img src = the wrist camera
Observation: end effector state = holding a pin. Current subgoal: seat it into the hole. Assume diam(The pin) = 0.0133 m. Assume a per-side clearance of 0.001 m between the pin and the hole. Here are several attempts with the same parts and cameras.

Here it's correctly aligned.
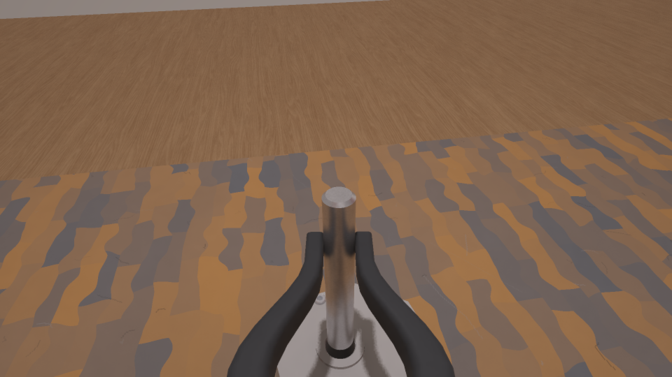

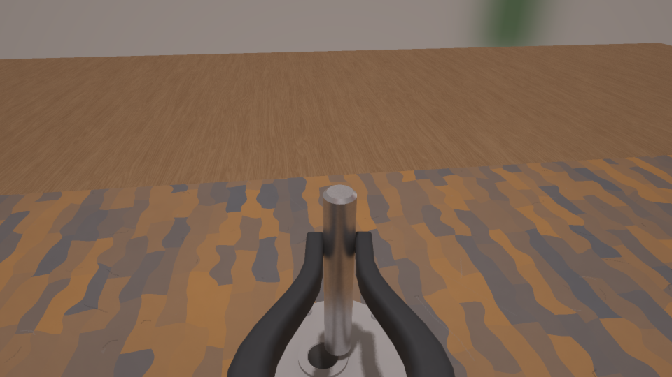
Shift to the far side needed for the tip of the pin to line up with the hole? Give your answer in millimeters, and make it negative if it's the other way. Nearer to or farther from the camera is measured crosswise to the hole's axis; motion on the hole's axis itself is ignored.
-2.8
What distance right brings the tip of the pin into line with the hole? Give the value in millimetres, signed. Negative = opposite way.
-7.3
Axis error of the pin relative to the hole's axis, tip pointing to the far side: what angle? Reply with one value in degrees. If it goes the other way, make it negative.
3
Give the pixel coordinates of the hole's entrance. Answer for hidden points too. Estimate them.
(323, 355)

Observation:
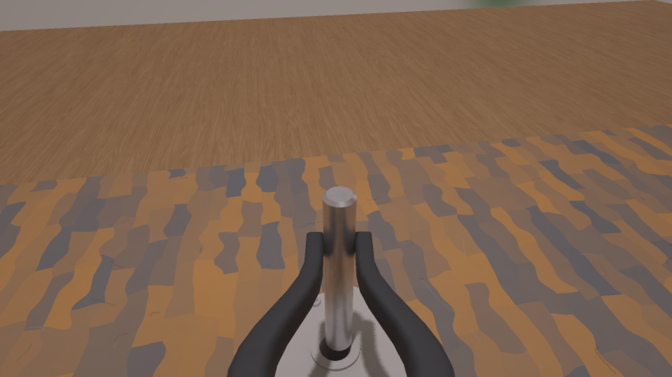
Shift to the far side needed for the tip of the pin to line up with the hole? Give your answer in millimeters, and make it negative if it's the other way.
-2.0
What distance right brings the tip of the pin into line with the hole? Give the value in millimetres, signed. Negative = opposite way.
-1.7
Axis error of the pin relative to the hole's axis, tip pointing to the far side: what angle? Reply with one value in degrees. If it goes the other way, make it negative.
1
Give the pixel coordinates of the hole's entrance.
(335, 346)

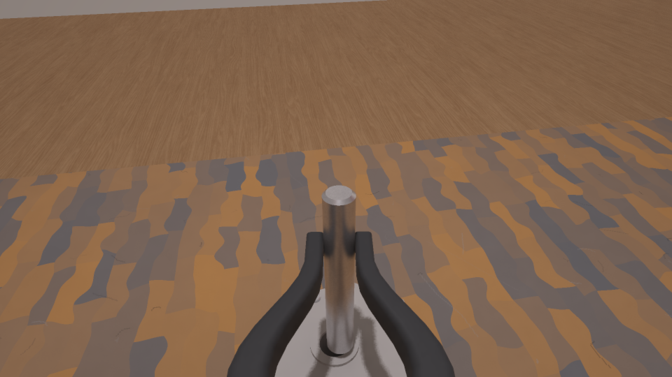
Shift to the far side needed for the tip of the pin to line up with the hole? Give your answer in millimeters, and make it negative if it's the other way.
3.2
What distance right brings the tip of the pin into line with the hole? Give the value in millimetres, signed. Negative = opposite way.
-2.8
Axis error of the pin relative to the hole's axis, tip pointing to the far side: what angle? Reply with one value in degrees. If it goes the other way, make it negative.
-2
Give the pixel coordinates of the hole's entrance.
(334, 342)

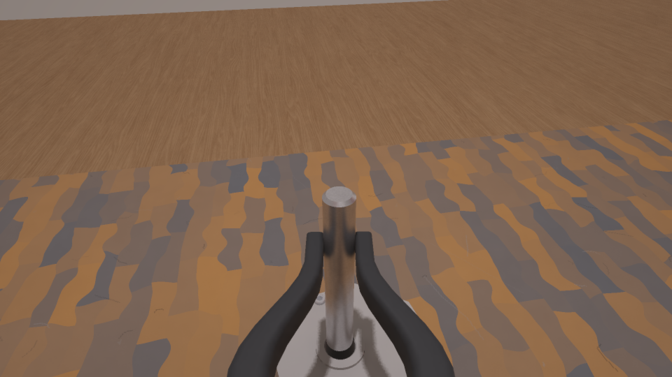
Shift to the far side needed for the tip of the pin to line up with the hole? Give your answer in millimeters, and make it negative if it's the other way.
-0.8
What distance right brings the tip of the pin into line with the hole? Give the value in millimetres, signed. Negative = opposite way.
0.4
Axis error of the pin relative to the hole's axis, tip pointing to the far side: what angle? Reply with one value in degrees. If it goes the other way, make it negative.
0
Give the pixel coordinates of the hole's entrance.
(340, 345)
